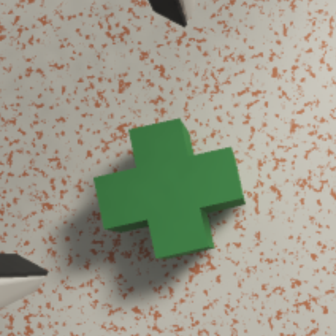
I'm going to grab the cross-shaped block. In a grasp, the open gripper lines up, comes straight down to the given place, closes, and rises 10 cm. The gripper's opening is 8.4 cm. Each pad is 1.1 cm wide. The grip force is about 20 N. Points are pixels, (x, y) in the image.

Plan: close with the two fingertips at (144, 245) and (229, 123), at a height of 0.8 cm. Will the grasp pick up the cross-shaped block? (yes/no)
yes
